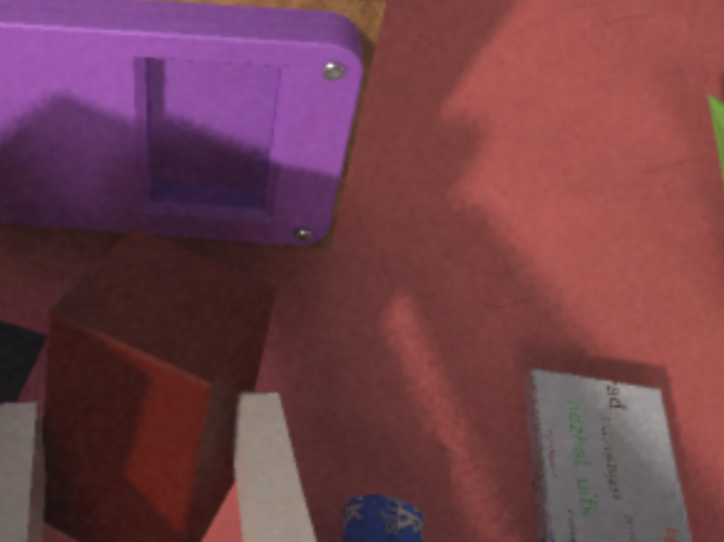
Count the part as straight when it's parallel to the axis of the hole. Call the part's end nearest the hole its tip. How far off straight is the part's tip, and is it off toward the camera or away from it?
20°, away from the camera
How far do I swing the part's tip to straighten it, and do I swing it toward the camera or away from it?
20°, toward the camera
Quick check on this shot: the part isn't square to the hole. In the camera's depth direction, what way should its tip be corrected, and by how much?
Toward the camera, 20°
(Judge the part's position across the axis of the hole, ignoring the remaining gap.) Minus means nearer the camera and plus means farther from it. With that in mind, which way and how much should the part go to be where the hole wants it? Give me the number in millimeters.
+2 mm
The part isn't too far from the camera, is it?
No, it isn't.
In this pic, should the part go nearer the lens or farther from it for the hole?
Farther
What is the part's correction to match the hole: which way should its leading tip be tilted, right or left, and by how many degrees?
Left, 23 degrees
